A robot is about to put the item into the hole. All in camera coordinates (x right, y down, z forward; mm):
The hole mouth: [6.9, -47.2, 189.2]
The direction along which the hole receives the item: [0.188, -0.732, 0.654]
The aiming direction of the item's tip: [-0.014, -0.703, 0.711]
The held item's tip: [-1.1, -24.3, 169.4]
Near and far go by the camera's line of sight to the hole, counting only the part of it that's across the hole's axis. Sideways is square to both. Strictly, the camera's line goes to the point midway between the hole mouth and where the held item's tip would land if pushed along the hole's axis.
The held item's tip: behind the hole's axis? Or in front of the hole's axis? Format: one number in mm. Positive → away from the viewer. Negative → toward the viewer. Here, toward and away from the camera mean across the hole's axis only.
0.9

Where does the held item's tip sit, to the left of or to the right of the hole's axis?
left

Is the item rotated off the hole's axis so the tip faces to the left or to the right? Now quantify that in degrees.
11° left

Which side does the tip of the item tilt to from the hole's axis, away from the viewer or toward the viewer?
away
